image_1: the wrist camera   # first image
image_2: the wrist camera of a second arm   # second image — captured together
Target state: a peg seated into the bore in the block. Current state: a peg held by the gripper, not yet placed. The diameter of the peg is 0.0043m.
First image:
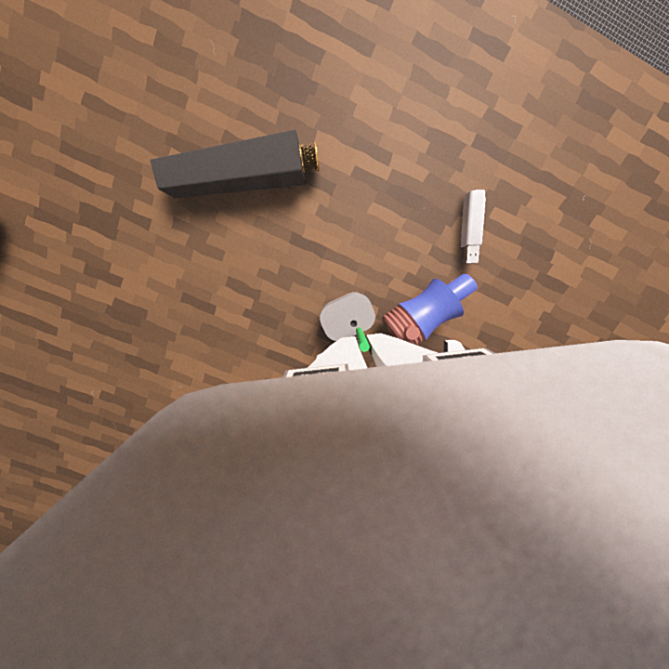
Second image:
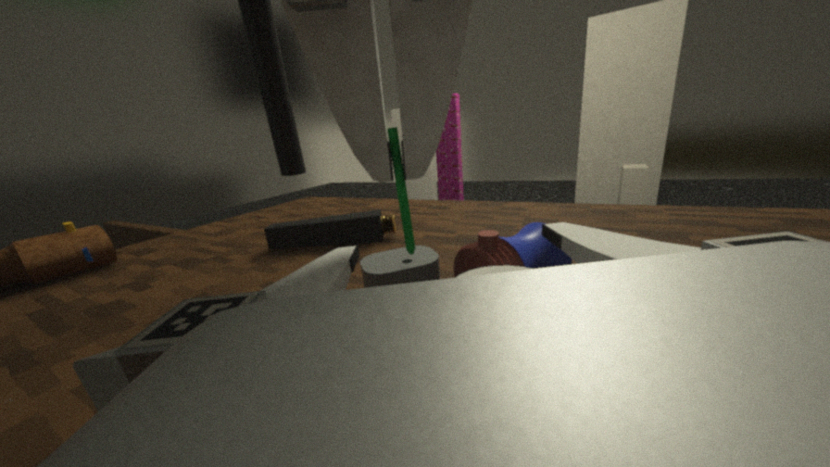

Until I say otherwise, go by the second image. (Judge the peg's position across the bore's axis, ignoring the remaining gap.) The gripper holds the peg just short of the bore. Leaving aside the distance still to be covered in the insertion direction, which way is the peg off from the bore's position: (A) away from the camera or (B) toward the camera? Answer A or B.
B

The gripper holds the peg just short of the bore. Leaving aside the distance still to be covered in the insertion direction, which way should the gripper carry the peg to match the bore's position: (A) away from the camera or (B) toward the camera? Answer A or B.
A

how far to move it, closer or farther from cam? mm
farther, 4 mm

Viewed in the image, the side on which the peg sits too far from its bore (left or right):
Right

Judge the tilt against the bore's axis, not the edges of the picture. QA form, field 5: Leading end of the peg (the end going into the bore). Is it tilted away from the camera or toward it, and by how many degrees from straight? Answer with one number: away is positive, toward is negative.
-4°

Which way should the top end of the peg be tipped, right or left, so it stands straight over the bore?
It should be tipped right.

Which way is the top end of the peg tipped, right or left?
It's tipped left.
